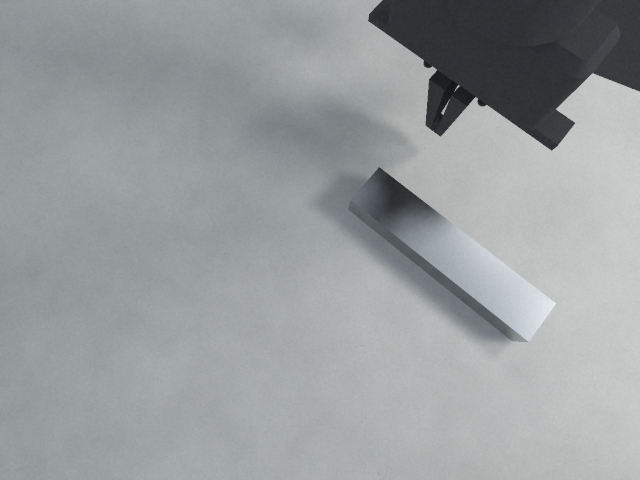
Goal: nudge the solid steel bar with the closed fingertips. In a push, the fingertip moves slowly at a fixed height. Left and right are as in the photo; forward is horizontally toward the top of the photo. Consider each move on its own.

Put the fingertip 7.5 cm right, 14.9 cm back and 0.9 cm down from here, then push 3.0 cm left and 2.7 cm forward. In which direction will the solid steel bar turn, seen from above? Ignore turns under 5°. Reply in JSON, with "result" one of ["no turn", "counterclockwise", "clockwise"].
{"result": "no turn"}

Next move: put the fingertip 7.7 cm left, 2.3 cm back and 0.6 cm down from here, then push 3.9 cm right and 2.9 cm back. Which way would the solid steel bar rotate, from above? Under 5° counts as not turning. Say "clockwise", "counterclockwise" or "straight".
straight

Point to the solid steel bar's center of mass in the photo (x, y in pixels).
[445, 253]
